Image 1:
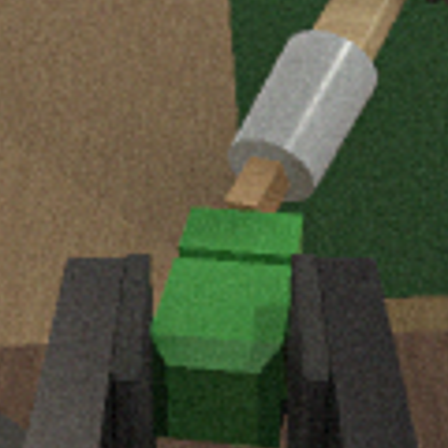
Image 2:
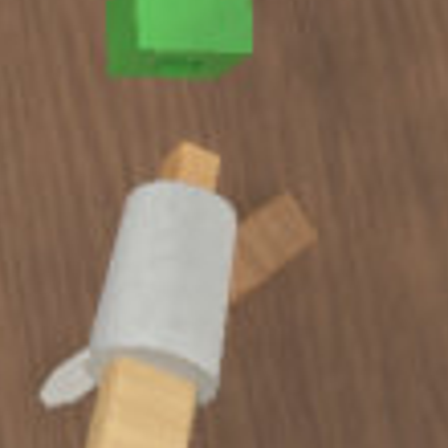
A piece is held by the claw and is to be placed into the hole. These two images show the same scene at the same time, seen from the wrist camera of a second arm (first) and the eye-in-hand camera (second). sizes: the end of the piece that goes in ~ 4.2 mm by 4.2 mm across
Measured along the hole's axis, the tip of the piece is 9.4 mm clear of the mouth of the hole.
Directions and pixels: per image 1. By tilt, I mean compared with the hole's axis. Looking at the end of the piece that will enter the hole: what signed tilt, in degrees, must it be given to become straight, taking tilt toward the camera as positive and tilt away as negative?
27°
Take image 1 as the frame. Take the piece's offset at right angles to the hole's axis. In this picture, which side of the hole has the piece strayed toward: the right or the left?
It has strayed toward the left.
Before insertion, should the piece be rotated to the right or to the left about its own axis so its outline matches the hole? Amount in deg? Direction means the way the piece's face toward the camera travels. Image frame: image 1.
right, 10°
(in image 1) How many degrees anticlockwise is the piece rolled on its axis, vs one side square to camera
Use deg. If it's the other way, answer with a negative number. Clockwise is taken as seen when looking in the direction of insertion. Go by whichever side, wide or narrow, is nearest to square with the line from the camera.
-34
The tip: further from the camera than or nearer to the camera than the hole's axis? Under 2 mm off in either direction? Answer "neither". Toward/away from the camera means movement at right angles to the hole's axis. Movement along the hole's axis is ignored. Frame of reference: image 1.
neither
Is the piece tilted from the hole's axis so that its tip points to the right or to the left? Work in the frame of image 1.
left
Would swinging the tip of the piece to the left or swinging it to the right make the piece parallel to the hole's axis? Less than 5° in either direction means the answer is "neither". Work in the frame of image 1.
right
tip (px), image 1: (245, 215)
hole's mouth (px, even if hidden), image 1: (246, 258)
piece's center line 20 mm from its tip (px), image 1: (313, 95)
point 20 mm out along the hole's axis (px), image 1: (267, 170)
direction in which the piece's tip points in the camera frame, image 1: [-0.44, 0.69, -0.57]
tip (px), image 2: (192, 157)
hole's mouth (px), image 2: (177, 65)
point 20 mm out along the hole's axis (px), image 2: (183, 261)
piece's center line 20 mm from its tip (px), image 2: (159, 327)
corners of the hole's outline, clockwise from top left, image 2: (149, 69), (162, 59), (206, 60), (192, 71)
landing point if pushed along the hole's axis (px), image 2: (189, 66)
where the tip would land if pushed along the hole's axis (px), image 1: (234, 259)
